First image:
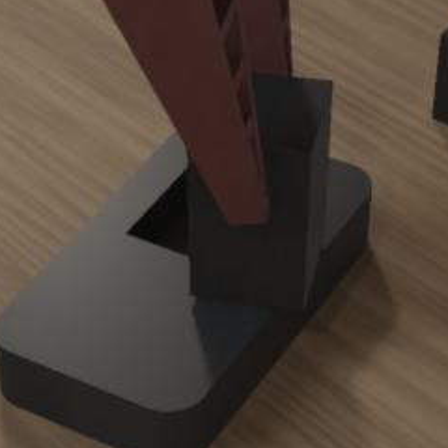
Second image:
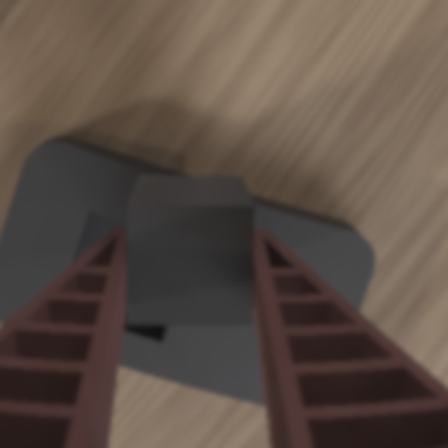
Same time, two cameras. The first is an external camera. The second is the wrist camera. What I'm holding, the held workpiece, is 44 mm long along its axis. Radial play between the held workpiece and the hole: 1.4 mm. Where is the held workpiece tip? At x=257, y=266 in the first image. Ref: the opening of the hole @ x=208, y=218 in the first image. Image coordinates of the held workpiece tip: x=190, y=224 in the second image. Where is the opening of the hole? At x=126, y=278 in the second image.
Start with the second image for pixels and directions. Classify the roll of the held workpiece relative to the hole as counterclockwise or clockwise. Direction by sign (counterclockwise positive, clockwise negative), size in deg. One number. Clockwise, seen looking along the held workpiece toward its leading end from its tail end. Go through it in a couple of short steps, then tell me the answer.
Across its leading end, its midline runs from x=139, y=224 to x=241, y=224
Matched to the hole, that would run from x=141, y=209 to x=239, y=239
So it's rolled about 18° counterclockwise
=> 18
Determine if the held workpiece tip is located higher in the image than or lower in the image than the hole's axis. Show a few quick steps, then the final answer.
Leading end at x=190, y=224, hole at x=126, y=278
Gap along the axis ≈ 1.5 mm
Pushed straight in, it lands at x=190, y=223
Its miss has a component of 55.6 px up in the image
Scale that way ≈ 3.59 px/mm
Offset = 55.6 / 3.59 = 15.5 mm
=> higher
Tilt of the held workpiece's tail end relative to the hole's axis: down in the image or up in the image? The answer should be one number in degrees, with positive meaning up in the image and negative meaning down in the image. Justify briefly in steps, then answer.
Leading end at x=190, y=224
30 mm back along its center line: x=190, y=251
If it were straight, that would be at x=190, y=251
The difference has a component of 0.2 px up in the image
At about 4.18 px/mm, that's 0.2 / 4.18 = 0.0 mm
Its tail end leans asin(0.0 / 30) = 0° that way
=> 0
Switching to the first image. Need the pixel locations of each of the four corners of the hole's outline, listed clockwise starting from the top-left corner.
x=187, y=167, x=291, y=202, x=231, y=272, x=124, y=233
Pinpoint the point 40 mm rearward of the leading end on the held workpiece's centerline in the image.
x=260, y=125
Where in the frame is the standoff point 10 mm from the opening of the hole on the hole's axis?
x=208, y=185
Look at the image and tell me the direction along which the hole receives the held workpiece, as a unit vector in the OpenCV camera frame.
[0.06, 0.67, 0.74]
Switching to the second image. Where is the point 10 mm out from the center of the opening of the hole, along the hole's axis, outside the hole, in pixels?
x=123, y=288
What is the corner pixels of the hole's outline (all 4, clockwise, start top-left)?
x=89, y=210, x=196, y=245, x=162, y=343, x=57, y=309
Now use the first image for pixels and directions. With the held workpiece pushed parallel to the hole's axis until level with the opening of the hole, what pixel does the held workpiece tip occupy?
x=257, y=271
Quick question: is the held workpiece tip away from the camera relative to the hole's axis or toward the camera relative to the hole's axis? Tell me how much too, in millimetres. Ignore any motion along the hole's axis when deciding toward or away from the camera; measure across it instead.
toward, 19.7 mm
